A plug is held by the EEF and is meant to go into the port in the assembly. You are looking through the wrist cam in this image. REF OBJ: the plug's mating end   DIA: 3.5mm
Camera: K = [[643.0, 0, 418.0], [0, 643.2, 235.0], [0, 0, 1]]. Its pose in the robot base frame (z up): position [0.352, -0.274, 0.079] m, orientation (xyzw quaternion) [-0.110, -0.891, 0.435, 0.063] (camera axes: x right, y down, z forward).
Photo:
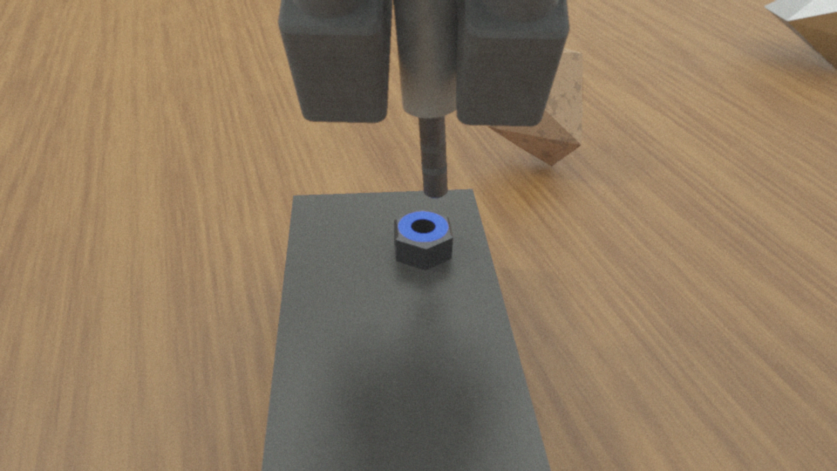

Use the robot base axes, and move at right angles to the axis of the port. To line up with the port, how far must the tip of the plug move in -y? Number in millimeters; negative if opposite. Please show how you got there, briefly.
Move right ≈ -1.7 mm, along [-0.96, 0.28, 0.00]
Move away from the camera ≈ 0.0 mm, along [-0.28, -0.96, 0.00]
y: -1.7 × 0.28 + 0.0 × -0.96 = -0.5 mm
So: 0.5
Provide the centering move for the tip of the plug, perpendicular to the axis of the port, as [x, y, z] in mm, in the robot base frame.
[1.6, -0.5, 0.0]
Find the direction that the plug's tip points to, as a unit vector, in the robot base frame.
[-0.08, 0.01, -1.00]
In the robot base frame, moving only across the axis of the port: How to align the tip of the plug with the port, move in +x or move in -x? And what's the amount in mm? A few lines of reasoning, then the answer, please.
Move right ≈ -1.7 mm, along [-0.96, 0.28, 0.00]
Move away from the camera ≈ 0.0 mm, along [-0.28, -0.96, 0.00]
x: -1.7 × -0.96 + 0.0 × -0.28 = 1.6 mm
So: +x, 1.6 mm
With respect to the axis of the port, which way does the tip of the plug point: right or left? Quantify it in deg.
right, 5°
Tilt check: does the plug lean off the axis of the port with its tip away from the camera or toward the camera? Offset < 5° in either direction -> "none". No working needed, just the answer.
none
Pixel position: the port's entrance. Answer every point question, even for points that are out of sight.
(423, 226)
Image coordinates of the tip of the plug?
(435, 193)
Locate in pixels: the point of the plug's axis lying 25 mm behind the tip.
(426, 19)
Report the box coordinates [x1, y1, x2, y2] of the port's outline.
[410, 218, 435, 234]
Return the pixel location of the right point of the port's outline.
(435, 226)
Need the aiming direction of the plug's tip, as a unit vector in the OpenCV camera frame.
[0.06, 0.78, 0.62]
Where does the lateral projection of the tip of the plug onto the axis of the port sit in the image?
(424, 193)
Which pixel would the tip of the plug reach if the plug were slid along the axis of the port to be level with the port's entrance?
(434, 226)
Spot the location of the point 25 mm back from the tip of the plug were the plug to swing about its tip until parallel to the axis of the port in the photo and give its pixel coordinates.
(442, 18)
